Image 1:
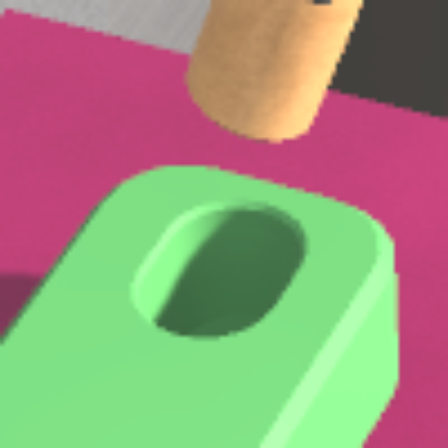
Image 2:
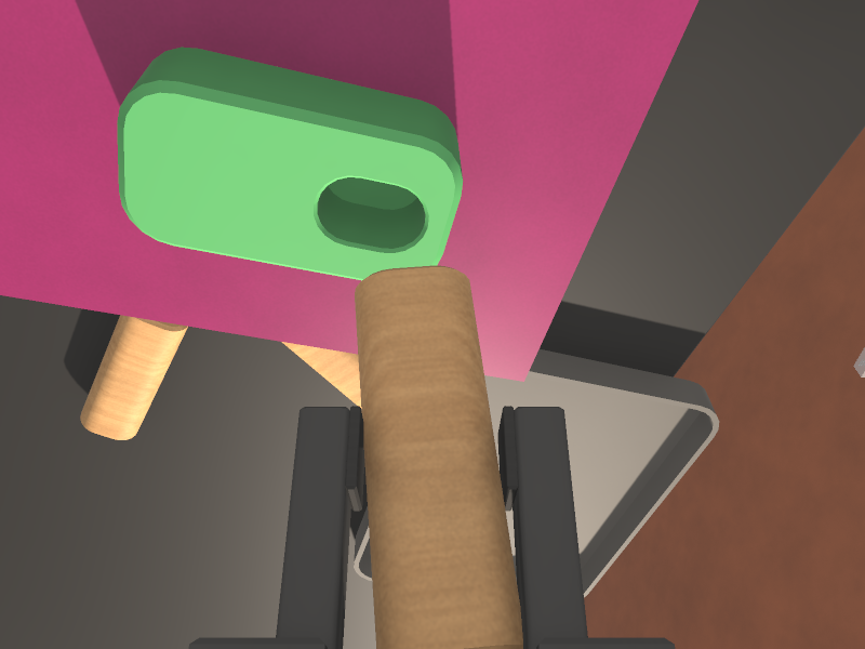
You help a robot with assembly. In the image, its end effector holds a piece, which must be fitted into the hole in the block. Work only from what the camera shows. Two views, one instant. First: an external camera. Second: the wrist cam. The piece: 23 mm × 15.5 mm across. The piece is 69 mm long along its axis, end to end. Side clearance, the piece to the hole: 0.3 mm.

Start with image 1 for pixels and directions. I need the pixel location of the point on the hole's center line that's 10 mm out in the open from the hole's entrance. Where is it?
x=215, y=202
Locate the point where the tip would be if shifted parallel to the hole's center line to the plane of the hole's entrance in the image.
x=262, y=222
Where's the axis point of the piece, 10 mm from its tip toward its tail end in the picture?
x=279, y=17
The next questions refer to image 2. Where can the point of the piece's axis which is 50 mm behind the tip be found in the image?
x=439, y=539
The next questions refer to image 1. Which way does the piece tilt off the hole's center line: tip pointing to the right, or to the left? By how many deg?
left, 21°
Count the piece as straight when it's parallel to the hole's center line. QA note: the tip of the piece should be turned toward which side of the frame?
Right
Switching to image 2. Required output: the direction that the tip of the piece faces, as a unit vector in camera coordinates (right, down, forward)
[-0.10, -0.87, 0.49]
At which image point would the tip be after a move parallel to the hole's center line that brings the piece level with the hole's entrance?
x=411, y=229
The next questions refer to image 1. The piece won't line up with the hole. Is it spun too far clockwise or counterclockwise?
It's spun 14° too far counterclockwise.
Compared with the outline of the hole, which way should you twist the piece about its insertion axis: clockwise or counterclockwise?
Twist it clockwise.
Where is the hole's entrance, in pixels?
x=220, y=267
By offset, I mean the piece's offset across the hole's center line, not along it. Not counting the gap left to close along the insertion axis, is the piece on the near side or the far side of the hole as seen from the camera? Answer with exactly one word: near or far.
far
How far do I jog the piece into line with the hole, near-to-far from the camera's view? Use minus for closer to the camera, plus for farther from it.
-7.6 mm
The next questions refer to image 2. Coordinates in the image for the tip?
x=412, y=285
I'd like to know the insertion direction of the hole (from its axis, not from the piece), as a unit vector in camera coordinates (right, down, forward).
[-0.03, -0.65, 0.76]
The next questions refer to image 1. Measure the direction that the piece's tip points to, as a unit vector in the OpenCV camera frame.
[-0.34, 0.65, 0.68]
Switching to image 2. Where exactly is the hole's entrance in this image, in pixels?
x=371, y=216
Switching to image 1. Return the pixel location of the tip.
x=253, y=84
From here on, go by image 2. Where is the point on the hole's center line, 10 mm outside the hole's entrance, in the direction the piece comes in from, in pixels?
x=369, y=241
